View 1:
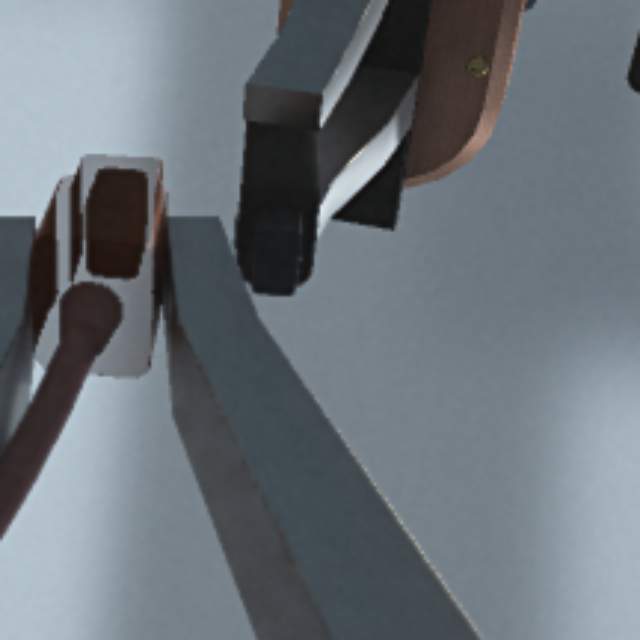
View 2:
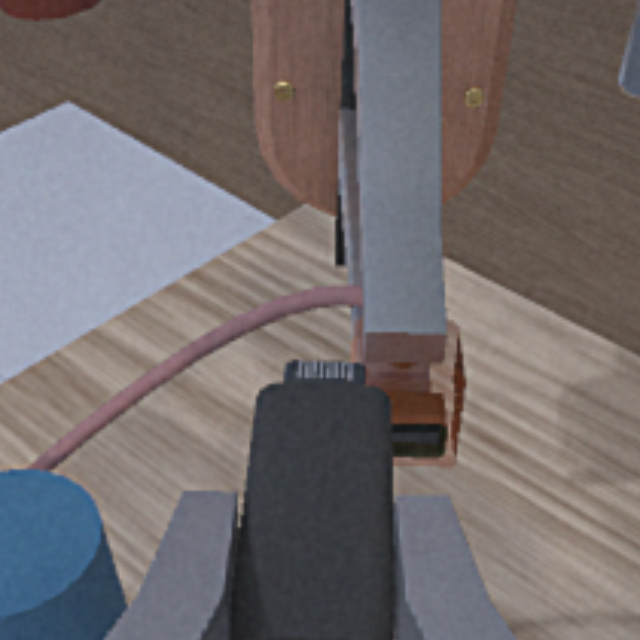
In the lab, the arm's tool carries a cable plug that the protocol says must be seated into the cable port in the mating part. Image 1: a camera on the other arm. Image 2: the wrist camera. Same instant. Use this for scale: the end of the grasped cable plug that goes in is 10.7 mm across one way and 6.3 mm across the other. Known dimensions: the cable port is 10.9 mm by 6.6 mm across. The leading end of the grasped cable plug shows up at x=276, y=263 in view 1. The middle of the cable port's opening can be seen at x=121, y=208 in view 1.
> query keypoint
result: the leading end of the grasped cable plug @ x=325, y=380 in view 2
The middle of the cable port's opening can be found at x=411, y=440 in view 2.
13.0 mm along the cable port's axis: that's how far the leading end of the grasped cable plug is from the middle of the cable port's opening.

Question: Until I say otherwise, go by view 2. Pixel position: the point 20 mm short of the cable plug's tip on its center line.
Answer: x=320, y=479
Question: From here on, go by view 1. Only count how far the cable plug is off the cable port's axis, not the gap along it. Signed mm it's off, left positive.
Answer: -21.0 mm
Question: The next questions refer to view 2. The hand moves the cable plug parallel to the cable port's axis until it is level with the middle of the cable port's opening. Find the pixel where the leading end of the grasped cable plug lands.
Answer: x=325, y=325
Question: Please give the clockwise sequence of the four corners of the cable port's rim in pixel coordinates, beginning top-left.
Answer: x=376, y=422, x=449, y=424, x=444, y=458, x=373, y=456
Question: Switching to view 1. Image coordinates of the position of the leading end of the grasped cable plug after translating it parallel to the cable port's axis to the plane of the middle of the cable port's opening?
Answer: x=274, y=312
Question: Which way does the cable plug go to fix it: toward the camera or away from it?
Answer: Toward the camera, 11.6 mm.
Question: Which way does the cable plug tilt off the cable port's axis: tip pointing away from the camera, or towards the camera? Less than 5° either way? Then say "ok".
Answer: ok
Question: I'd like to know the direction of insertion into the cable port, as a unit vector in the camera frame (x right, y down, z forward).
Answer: [-0.15, 0.50, -0.85]
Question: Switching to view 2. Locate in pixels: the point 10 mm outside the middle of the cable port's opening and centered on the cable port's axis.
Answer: x=414, y=483
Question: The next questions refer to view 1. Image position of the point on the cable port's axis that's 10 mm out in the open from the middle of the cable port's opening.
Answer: x=131, y=174
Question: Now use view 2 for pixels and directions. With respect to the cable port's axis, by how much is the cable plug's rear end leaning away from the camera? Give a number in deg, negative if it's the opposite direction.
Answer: 0
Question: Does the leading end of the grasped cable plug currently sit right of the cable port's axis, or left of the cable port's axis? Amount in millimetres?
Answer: 11.7 mm left
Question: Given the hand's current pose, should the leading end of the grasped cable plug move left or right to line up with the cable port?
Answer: Right
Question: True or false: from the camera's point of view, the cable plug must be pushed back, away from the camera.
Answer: True
